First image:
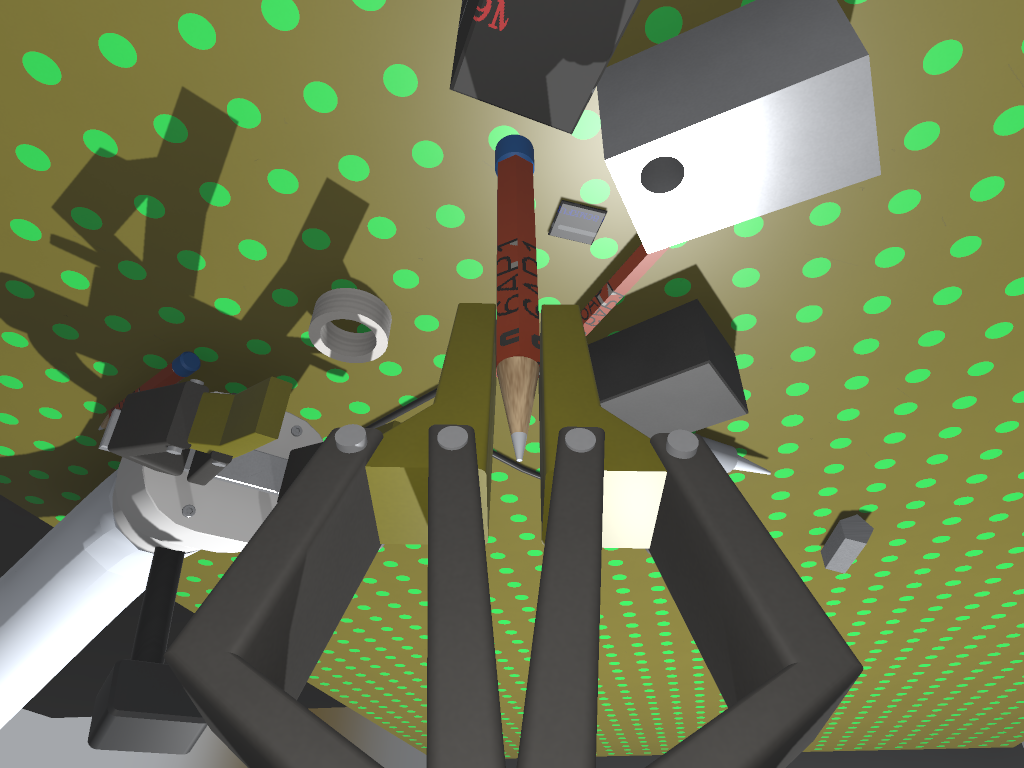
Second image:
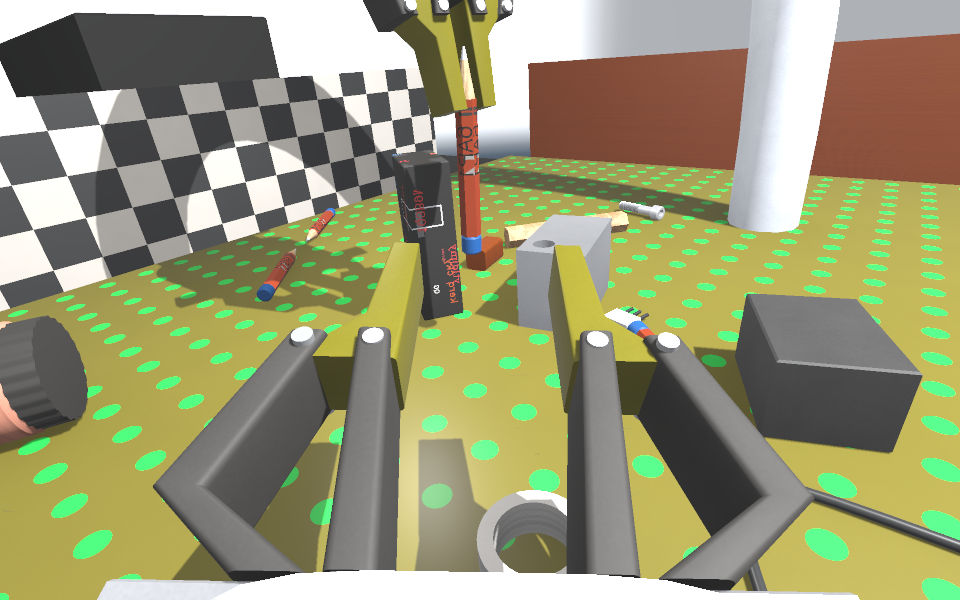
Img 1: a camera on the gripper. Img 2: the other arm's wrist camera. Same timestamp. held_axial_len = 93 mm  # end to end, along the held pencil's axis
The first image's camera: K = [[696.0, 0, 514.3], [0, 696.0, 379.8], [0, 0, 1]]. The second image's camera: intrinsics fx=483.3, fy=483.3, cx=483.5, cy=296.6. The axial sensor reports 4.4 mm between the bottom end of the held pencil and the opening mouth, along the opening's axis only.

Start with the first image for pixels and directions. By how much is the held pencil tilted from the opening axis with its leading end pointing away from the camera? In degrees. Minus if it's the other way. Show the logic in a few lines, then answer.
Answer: Leading end at [514, 149]
50 mm back along its center line: [516, 288]
If it were straight, that would be at [510, 283]
The difference has a component of 5.6 px away from the camera
At about 3.38 px/mm, that's 5.6 / 3.38 = 1.7 mm
Its back end leans asin(1.7 / 50) = 2° that way, so its leading end points toward the camera
Answer: -2

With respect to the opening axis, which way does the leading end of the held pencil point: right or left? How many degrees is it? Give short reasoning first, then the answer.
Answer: Leading end at [514, 149]
50 mm back along its center line: [516, 288]
If it were straight, that would be at [510, 283]
The difference has a component of 5.3 px right
At about 4.58 px/mm, that's 5.3 / 4.58 = 1.2 mm
Its back end leans asin(1.2 / 50) = 1° that way, so its leading end points left
Answer: left, 1°

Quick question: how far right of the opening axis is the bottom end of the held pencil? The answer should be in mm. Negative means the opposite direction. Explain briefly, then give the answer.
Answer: Leading end at [514, 149], opening at [662, 175]
Gap along the axis ≈ 4.4 mm
Pushed straight in, it lands at [514, 139]
Its miss has a component of 144.1 px left
Scale that way ≈ 3.74 px/mm
Offset = 144.1 / 3.74 = 38.5 mm
Answer: -38.5

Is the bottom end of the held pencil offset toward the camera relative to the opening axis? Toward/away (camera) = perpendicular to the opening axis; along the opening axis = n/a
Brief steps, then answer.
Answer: The first image: leading end at [514, 149], opening at [662, 175]
The second image: leading end at [471, 251], opening at [543, 243]
Let g be the gap along the axis, d the offset away from the first image's camera, and s the offset to the right in the first image
s ≈ -38.5 mm
In the first image it looks -15.6 mm out along the axis: 0.6 g + 0.79 d + 0.13 s = -15.6
In the second image it looks -3.1 mm out along the axis: 0.94 g - 0.2 d + 0.28 s = -3.1
Solving: g = 4.6 mm, d = -16.9 mm
Answer: yes
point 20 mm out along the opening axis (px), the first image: [671, 222]
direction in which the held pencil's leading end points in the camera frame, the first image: [-0.01, -0.80, 0.59]
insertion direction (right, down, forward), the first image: [0.02, -0.79, 0.62]
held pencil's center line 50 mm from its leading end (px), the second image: [467, 150]
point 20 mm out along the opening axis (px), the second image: [543, 207]
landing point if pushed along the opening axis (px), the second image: [472, 260]
